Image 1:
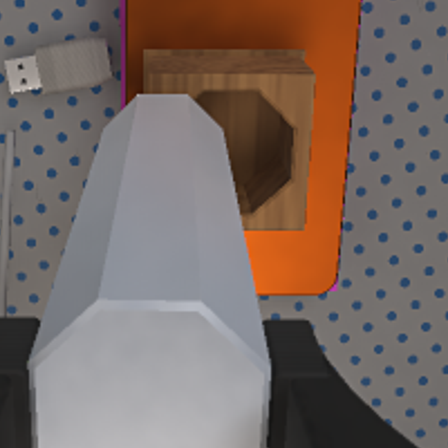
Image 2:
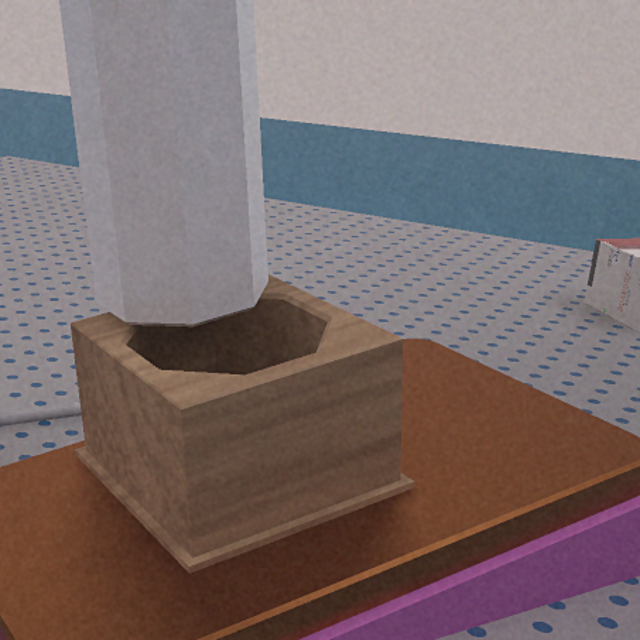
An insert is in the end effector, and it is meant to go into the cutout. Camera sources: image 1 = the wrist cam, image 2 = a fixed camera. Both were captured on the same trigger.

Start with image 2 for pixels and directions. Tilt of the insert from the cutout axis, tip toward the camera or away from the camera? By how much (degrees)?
Toward, 1°
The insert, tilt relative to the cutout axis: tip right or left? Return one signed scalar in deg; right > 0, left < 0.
1
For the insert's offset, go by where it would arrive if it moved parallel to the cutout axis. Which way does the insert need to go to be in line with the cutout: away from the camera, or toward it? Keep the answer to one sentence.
It needs to go toward the camera.
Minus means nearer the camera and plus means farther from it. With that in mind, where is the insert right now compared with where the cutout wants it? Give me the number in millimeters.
+18.8 mm
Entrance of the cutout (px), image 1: (229, 154)
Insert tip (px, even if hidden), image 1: (162, 151)
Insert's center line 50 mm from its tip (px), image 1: (160, 202)
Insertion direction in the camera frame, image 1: [0.03, -0.34, 0.94]
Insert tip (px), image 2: (182, 296)
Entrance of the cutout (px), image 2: (226, 329)
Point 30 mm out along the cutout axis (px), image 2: (218, 193)
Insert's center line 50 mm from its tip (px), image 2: (163, 77)
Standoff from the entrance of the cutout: 0.7 mm
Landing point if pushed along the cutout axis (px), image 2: (182, 299)
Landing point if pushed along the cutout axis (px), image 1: (162, 151)
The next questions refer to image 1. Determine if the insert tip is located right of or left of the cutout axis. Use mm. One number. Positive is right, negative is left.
-20.4
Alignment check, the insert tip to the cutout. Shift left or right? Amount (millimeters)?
Right, 20.4 mm
